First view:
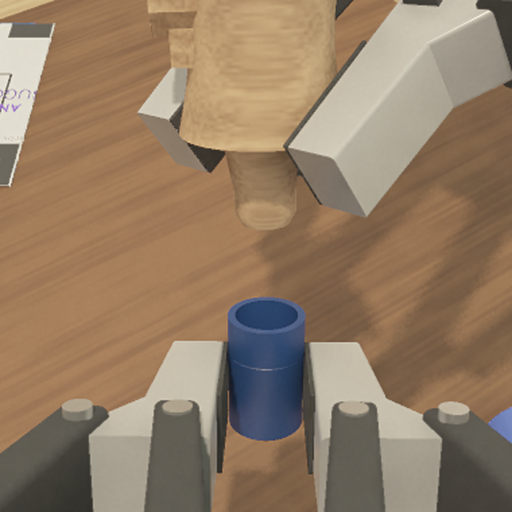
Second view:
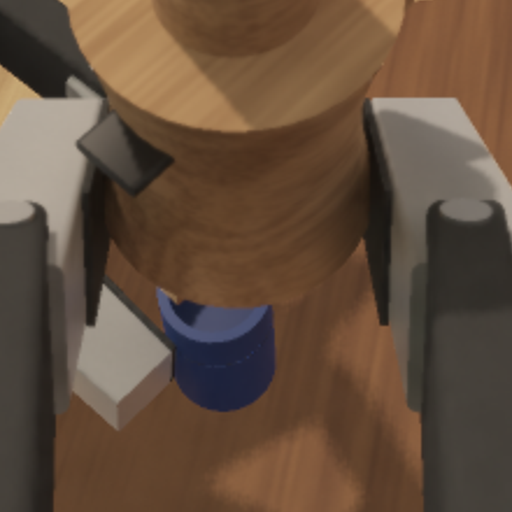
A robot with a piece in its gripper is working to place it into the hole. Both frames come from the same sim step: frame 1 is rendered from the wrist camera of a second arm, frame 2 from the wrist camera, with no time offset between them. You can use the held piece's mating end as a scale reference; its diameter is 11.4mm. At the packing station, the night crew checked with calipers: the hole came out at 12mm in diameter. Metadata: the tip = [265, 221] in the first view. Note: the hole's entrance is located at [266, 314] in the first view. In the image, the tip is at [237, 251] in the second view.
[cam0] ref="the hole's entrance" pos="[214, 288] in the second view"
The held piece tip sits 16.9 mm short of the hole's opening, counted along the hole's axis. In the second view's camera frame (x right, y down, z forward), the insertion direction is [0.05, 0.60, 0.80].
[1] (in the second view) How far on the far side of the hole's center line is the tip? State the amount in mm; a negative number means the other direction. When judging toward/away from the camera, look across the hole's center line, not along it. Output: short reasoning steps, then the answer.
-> The second view: tip at [237, 251], hole at [214, 288]
The first view: tip at [265, 221], hole at [266, 314]
Let g be the gap along the axis, d the offset away from the second view's camera, and s the offset to the right in the second view
s ≈ 3.4 mm
In the second view it looks 3.8 mm out along the axis: 0.43 g + 0.9 d - 0.02 s = 3.8
In the first view it looks 17.2 mm out along the axis: 0.88 g - 0.37 d + 0.3 s = 17.2
Solving: g = 16.8 mm, d = -3.7 mm
=> -3.7
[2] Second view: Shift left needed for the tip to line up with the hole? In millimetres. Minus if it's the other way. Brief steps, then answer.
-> Tip at [237, 251], hole at [214, 288]
Gap along the axis ≈ 16.9 mm
Pushed straight in, it lands at [243, 312]
Its miss has a component of 26.5 px right
Scale that way ≈ 7.82 px/mm
Offset = 26.5 / 7.82 = 3.4 mm
=> +3.4
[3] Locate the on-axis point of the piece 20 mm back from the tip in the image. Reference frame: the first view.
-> [263, 114]
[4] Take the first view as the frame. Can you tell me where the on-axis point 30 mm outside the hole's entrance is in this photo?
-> [267, 161]
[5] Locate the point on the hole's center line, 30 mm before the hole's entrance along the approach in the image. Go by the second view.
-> [197, 172]
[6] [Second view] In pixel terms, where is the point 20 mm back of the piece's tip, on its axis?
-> [236, 166]
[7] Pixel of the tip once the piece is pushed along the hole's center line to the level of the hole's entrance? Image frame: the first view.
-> [265, 302]
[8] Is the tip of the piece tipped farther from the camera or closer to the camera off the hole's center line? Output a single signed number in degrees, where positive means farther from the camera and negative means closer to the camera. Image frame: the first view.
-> -2
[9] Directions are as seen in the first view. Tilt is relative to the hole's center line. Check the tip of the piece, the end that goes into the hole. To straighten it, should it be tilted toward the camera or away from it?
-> Away from it
